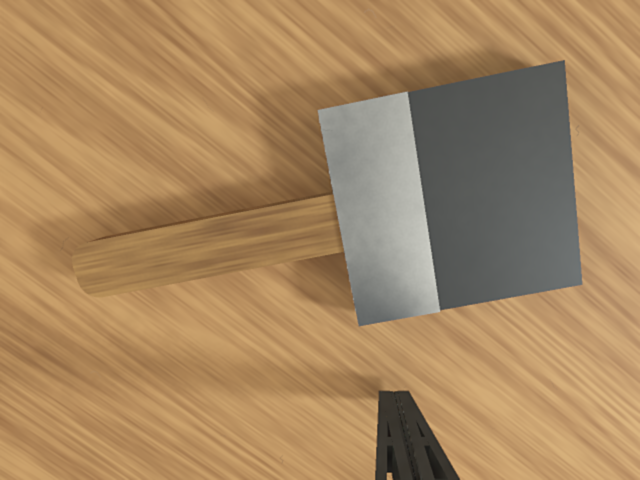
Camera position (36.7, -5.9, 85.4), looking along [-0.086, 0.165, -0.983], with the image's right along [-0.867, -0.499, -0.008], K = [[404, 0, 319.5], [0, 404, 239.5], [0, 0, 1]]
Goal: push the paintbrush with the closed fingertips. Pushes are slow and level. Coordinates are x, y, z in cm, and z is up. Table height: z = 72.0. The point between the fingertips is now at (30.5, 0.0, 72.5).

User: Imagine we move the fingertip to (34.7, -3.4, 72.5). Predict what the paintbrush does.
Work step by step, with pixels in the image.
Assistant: The push goes from (393, 400) to (340, 263).
In the image, it goes mostly up.
The center of mass is at (373, 213).
The push's line passes left of the center of mass.
Pushing up, left of the center of mass, turns it clockwise.
Answer: It slides, and turns clockwise by about 15° (seen from above).
